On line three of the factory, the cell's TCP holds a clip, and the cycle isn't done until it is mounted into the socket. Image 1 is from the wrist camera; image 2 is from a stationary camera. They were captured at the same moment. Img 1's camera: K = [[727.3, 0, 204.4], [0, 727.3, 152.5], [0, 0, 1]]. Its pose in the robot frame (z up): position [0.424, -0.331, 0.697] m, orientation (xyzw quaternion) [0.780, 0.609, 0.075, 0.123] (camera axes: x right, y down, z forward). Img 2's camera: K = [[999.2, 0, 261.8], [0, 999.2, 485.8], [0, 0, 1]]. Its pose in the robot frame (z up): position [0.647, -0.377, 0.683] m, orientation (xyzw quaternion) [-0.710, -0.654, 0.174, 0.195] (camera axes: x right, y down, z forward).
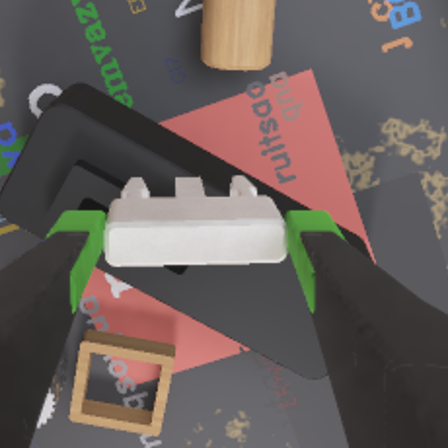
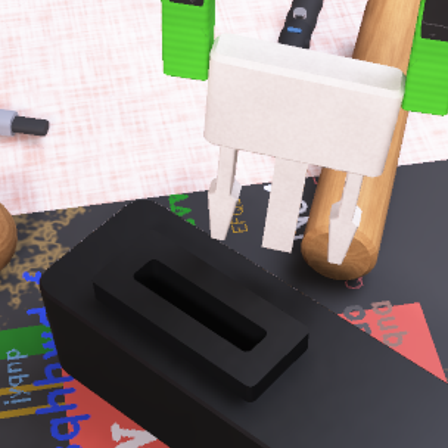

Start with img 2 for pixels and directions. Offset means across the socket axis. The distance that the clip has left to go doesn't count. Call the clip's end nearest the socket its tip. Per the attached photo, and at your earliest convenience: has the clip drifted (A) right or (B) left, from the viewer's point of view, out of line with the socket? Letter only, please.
A
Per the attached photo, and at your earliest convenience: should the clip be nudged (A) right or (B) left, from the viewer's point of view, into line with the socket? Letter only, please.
B
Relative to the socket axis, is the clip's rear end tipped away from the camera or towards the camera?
Away
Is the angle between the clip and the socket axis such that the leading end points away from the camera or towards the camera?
Towards
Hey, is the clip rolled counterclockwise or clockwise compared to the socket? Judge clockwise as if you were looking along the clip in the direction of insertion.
Counterclockwise
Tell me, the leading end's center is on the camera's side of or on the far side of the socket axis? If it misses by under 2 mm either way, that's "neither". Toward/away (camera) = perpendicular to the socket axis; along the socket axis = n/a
Far side
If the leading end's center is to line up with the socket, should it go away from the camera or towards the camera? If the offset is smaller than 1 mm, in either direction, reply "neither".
Towards
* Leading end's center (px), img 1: [187, 188]
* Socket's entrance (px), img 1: [134, 236]
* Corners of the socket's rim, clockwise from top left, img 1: [85, 195], [195, 254], [181, 276], [72, 218]
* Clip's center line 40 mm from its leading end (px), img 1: [195, 235]
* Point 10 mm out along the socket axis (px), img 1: [129, 251]
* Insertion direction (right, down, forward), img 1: [0.03, -0.28, 0.96]
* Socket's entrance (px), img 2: [198, 304]
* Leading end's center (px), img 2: [278, 241]
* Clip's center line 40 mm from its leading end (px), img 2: [305, 88]
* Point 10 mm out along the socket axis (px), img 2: [196, 274]
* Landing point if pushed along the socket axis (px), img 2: [277, 259]
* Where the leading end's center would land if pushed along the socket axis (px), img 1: [188, 181]
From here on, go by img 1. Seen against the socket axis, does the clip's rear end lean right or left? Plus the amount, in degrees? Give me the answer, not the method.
Right, 4°
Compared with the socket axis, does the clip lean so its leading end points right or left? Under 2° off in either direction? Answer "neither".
Left
